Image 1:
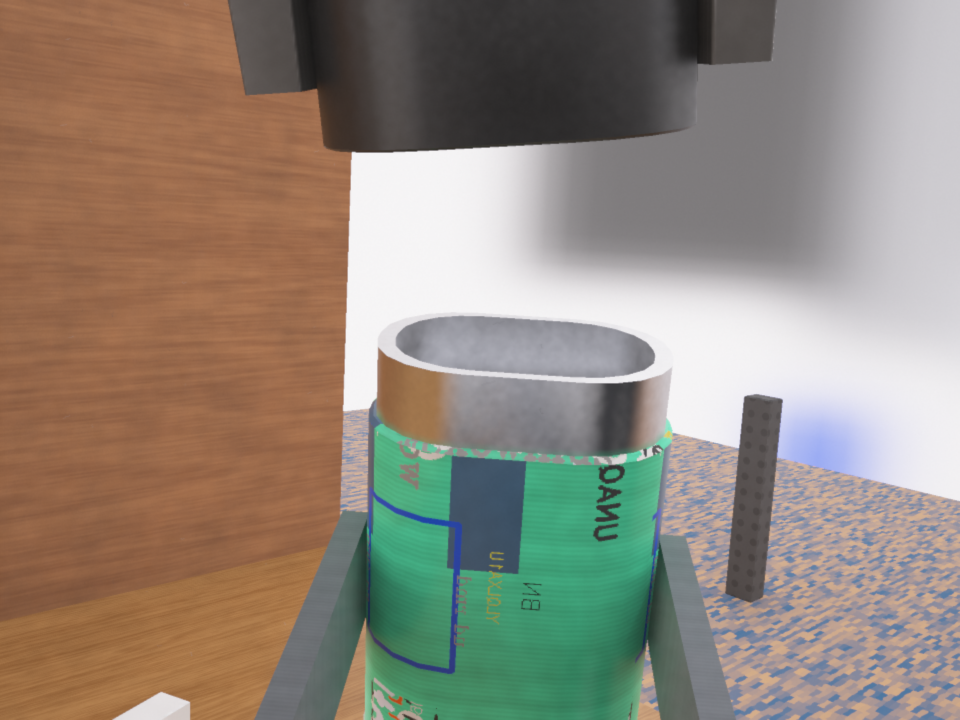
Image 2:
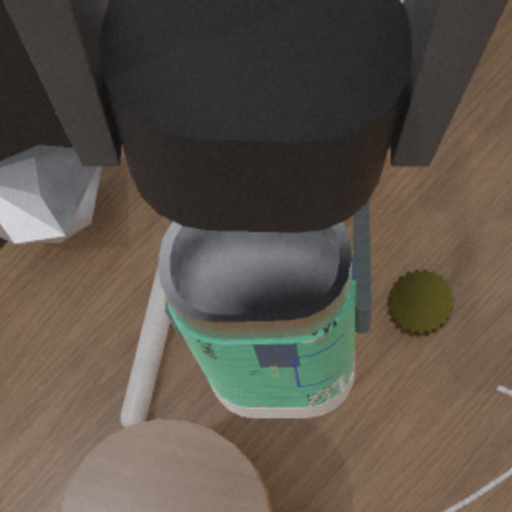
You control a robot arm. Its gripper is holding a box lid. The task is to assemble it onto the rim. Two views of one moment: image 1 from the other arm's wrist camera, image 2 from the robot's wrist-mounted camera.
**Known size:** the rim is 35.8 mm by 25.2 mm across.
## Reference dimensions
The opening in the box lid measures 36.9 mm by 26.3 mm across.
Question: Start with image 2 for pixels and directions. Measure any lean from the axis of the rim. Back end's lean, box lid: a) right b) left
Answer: a
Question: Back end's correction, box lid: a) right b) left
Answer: b
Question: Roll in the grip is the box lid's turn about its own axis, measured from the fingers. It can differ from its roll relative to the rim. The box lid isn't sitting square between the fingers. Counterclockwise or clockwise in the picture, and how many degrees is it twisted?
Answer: Clockwise, 2°
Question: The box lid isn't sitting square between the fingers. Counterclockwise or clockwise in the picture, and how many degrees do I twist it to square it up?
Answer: Counterclockwise, 2°
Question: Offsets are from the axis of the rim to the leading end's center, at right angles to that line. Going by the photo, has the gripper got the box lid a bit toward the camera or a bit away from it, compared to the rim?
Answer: A bit away from the camera, 5.1 mm.
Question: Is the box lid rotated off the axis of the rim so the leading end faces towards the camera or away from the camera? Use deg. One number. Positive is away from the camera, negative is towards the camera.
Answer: 2
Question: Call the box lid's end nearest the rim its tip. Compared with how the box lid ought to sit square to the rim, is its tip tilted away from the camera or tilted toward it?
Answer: Away from the camera
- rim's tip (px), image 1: (524, 344)
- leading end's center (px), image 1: (509, 133)
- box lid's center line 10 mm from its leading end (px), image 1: (503, 35)
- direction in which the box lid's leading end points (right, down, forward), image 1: [0.06, 0.95, 0.31]
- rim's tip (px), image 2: (253, 257)
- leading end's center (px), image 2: (255, 148)
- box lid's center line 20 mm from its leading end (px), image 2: (255, 60)
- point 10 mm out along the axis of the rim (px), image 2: (246, 231)
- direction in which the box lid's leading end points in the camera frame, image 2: [0.00, 0.27, 0.96]
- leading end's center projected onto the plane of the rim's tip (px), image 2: (271, 227)
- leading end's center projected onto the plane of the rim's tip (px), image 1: (496, 357)
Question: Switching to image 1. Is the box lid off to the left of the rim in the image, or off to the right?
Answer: It's off to the left.
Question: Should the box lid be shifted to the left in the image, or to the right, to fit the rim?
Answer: It should be shifted to the right.
